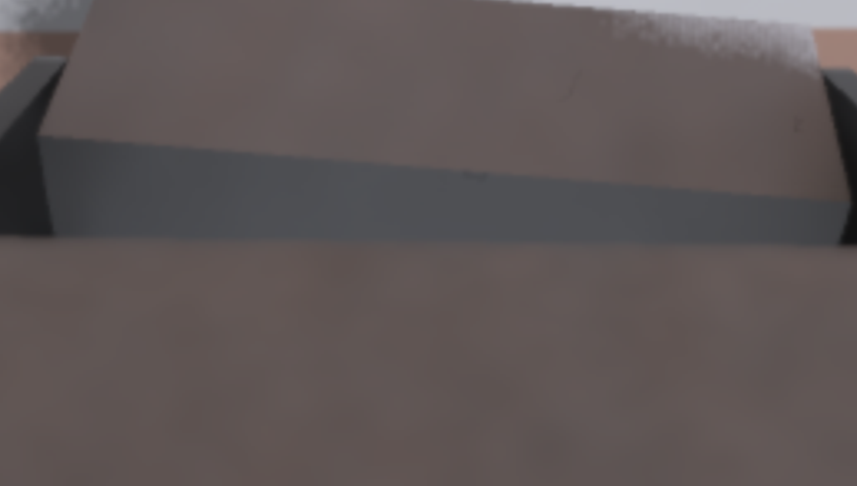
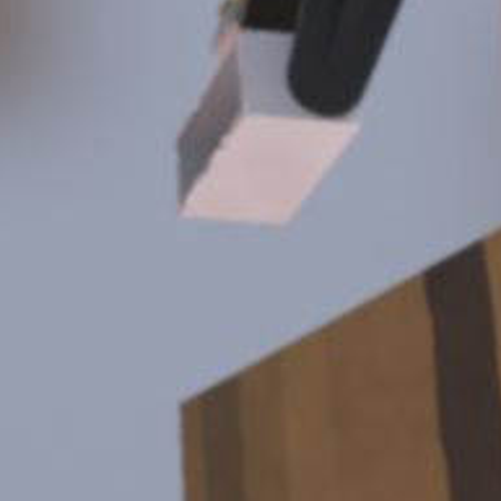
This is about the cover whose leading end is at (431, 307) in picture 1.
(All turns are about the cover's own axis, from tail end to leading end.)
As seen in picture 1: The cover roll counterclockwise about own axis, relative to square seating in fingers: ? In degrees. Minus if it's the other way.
-4
